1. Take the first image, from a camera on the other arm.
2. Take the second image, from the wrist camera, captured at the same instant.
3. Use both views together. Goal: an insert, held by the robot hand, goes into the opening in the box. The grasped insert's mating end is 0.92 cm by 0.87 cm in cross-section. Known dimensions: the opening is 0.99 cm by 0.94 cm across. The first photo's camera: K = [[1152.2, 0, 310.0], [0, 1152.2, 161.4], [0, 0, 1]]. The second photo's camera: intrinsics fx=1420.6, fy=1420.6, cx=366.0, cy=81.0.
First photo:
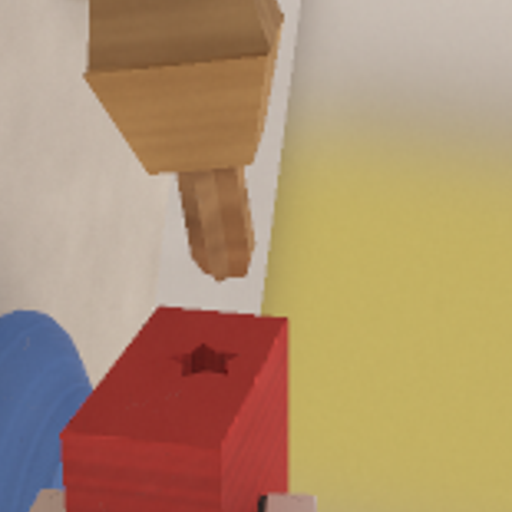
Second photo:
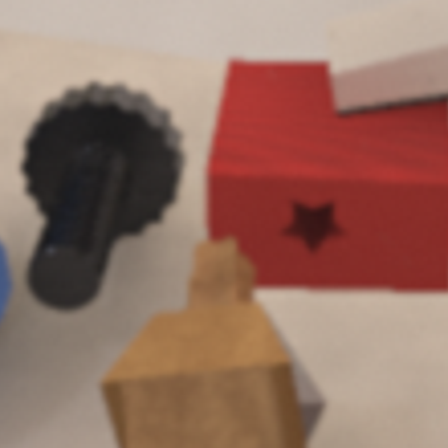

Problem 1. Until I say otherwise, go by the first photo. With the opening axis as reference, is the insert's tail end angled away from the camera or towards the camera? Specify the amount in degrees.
Towards, 2°
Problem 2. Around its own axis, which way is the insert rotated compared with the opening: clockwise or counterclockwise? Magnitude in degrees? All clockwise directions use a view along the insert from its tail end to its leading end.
Counterclockwise, 7°
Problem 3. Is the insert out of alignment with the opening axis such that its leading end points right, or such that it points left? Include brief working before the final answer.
Leading end at [228, 271]
30 mm back along its center line: [193, 64]
If it were straight, that would be at [224, 60]
The difference has a component of 31.0 px left
At about 7.69 px/mm, that's 31.0 / 7.69 = 4.0 mm
Its tail end leans asin(4.0 / 30) = 8° that way, so its leading end points right
Answer: Right
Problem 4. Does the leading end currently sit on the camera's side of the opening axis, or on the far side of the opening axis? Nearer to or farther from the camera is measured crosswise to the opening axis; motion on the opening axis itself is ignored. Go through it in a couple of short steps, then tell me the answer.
The first photo: leading end at [228, 271], opening at [203, 360]
The second photo: leading end at [220, 253], opening at [313, 225]
Let g be the gap along the axis, d the offset away from the first photo's camera, and s the offset to the right in the first photo
s ≈ 3.5 mm
In the first photo it looks 12.0 mm out along the axis: 0.89 g + 0.46 d - 0.01 s = 12.0
In the second photo it looks -12.3 mm across the axis (right is positive): -0.94 d - 0.34 s = -12.3
Solving: g = 7.4 mm, d = 11.8 mm
Answer: Far side
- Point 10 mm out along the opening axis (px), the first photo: [202, 290]
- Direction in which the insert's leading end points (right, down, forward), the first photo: [0.13, 0.93, 0.34]
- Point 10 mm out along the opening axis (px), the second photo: [310, 266]
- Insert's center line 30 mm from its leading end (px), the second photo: [212, 420]
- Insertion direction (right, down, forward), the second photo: [0.01, -0.46, 0.89]
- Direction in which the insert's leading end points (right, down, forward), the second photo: [-0.05, -0.57, 0.82]
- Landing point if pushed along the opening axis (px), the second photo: [226, 223]
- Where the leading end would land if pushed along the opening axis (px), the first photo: [229, 320]
